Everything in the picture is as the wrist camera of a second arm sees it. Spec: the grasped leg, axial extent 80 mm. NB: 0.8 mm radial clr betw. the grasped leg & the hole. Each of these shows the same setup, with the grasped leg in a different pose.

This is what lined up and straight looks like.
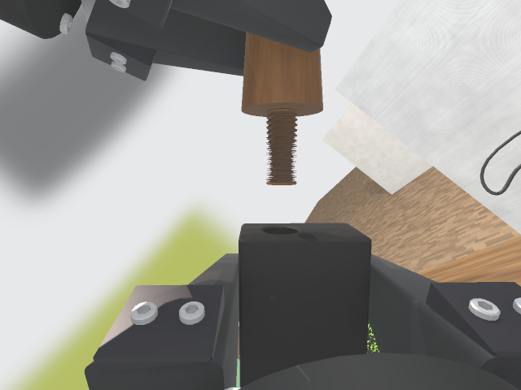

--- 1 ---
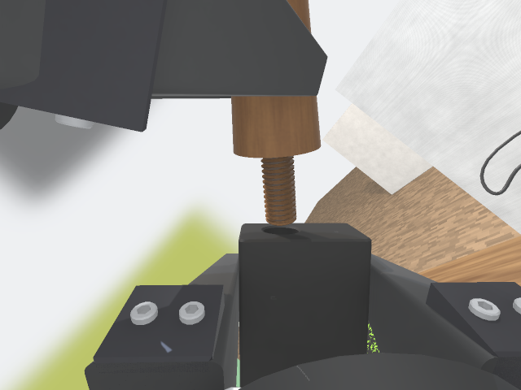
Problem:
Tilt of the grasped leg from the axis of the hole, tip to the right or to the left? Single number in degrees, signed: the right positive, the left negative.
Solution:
+4
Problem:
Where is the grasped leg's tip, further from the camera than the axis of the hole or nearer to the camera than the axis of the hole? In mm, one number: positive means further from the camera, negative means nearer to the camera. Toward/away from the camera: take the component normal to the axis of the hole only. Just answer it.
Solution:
-1.9
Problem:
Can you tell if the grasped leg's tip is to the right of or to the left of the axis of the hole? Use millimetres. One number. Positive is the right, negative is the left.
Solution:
0.0
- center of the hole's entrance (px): [281, 229]
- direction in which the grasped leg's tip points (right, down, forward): [0.08, 0.94, 0.34]

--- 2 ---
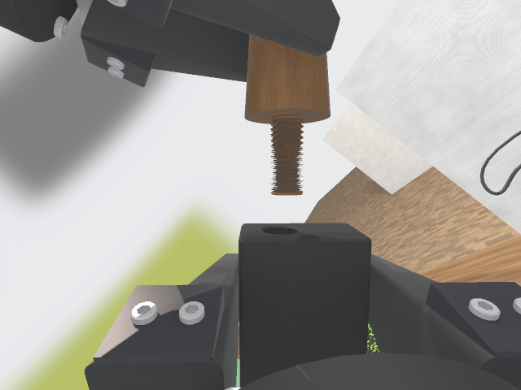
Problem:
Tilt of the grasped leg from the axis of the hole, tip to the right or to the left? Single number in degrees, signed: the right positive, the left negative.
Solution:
0
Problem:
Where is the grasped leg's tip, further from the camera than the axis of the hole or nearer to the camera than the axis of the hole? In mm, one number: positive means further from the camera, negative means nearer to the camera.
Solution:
-4.9
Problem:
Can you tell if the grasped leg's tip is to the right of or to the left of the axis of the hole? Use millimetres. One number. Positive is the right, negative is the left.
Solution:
+1.7
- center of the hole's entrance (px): [281, 229]
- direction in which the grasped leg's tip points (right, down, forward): [0.01, 1.00, 0.08]

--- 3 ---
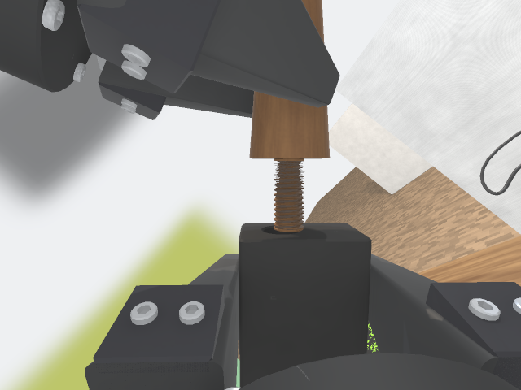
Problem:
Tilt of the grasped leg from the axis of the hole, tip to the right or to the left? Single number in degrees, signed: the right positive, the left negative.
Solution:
0
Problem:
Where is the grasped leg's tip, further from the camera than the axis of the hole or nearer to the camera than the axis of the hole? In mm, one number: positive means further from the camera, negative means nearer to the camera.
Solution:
+0.4
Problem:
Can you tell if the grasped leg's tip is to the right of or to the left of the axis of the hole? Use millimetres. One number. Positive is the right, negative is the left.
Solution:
+2.4
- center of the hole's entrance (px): [281, 229]
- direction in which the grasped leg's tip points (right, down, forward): [0.00, 0.99, 0.11]

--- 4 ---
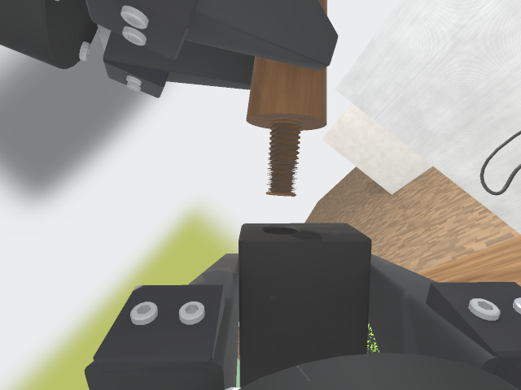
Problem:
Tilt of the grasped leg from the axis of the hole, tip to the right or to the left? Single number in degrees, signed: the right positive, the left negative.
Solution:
-4
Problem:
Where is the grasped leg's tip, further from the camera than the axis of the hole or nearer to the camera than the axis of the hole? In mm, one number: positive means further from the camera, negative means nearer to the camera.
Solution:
-0.7
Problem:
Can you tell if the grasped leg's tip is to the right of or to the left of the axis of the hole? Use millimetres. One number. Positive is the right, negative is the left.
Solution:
-0.1
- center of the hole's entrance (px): [281, 229]
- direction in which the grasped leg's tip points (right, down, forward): [-0.07, 1.00, 0.04]

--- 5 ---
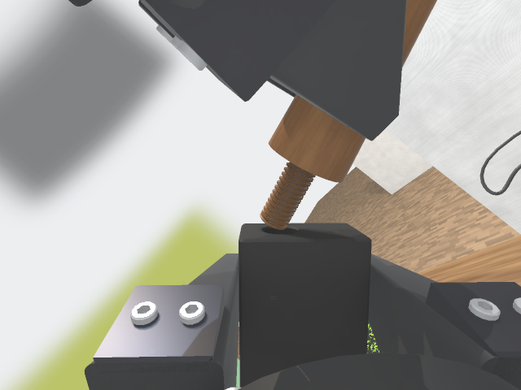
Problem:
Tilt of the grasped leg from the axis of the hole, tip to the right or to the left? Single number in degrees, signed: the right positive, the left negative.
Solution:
-26
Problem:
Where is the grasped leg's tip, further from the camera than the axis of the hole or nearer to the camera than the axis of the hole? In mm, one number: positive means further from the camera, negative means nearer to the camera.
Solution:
+1.5
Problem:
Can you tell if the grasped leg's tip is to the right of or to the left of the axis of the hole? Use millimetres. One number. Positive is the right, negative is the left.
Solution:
-2.7
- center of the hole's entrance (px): [281, 229]
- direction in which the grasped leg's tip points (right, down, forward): [-0.42, 0.83, 0.35]

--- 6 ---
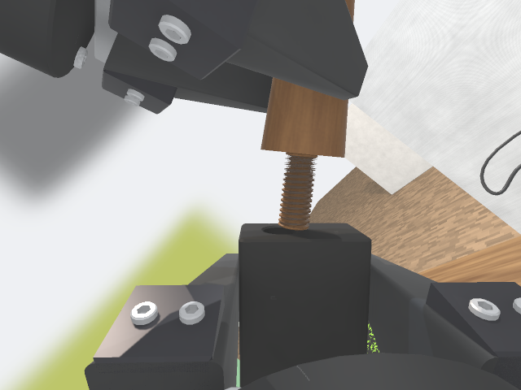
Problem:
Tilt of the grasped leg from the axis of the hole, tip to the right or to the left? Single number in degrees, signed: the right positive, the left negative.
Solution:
-6
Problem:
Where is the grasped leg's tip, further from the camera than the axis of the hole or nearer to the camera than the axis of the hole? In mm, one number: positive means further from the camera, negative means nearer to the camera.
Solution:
-2.0
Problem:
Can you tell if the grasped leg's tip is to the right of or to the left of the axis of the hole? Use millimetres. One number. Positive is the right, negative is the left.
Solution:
+3.9
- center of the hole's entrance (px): [281, 229]
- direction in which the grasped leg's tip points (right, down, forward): [-0.09, 0.98, 0.16]
